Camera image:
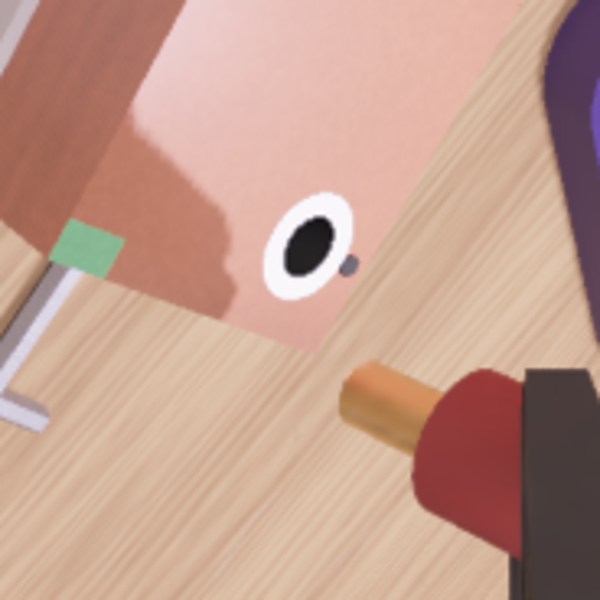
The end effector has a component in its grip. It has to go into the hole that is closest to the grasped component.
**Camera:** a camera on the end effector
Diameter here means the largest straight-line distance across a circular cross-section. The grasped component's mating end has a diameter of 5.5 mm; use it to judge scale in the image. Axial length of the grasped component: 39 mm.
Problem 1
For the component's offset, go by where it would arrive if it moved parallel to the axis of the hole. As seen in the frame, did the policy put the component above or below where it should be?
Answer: Below

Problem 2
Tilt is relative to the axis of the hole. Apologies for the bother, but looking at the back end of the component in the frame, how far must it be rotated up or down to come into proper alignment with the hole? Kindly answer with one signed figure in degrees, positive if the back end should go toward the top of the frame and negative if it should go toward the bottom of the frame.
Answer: -9°

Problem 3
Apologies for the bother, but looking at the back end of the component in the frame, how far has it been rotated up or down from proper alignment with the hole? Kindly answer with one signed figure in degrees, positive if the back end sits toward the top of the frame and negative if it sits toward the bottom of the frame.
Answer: +9°

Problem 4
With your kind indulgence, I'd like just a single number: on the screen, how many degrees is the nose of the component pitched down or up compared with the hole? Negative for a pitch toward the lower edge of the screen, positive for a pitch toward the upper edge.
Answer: -9°
